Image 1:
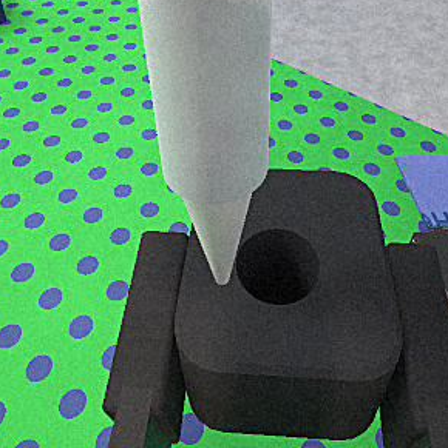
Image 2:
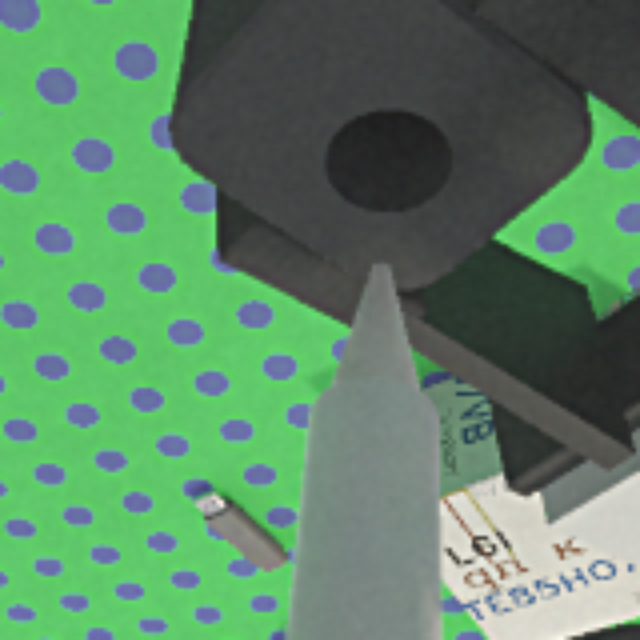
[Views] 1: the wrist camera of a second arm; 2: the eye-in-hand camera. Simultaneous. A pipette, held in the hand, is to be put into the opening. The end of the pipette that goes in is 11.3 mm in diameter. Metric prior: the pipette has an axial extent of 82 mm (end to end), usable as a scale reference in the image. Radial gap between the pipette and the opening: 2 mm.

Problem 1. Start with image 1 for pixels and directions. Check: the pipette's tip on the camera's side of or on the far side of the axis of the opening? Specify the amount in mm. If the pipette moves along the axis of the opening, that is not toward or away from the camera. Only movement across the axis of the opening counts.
7 mm to the camera's side
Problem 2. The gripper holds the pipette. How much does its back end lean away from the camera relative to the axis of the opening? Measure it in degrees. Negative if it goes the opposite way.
3
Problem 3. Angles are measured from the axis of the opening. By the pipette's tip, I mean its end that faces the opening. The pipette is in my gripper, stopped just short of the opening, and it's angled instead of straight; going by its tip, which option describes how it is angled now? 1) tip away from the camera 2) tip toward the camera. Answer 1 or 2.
2
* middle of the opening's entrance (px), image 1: (277, 264)
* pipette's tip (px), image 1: (222, 278)
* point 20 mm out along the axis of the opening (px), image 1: (281, 192)
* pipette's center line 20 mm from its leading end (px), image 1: (217, 194)
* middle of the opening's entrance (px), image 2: (388, 163)
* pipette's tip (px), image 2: (381, 270)
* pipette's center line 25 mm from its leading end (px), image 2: (374, 416)
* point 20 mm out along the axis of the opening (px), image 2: (390, 273)
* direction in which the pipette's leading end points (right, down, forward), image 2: [0.10, -0.67, 0.74]
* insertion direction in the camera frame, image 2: [0.06, -0.69, 0.72]
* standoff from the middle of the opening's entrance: 6 mm
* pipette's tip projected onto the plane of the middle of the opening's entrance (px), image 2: (380, 237)
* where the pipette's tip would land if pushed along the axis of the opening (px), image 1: (223, 298)
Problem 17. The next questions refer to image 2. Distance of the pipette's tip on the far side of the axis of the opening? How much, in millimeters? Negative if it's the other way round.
12
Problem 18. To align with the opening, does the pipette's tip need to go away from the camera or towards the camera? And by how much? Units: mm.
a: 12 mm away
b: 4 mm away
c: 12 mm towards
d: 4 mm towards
c
